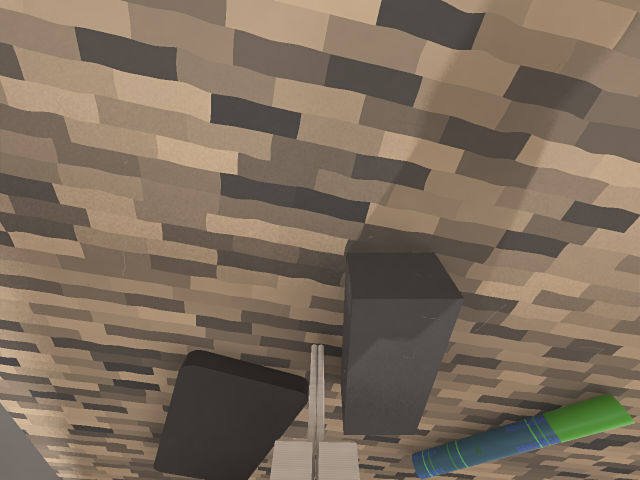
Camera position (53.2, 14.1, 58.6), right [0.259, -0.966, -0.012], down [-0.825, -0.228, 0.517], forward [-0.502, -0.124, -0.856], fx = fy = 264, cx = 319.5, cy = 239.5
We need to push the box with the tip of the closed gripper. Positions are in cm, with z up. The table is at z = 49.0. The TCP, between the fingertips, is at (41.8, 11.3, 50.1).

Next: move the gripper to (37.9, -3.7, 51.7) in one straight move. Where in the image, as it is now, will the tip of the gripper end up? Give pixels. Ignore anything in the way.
(543, 461)

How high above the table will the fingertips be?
2.7 cm

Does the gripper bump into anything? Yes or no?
Yes
